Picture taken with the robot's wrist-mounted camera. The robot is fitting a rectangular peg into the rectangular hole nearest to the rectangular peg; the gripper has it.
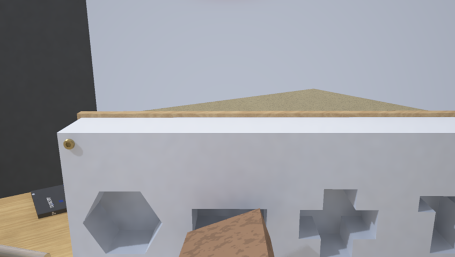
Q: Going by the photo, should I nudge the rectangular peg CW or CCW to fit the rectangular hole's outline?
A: Nudge it 19° CW.
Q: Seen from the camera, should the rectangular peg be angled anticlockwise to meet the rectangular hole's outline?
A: No
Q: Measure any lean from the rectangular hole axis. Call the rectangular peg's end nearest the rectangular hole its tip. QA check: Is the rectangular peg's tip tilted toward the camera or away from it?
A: The tip is tilted 10° away from the camera.
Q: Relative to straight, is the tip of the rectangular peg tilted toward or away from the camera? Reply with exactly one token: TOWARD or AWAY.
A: AWAY
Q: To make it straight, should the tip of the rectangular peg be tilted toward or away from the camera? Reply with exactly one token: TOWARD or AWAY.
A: TOWARD
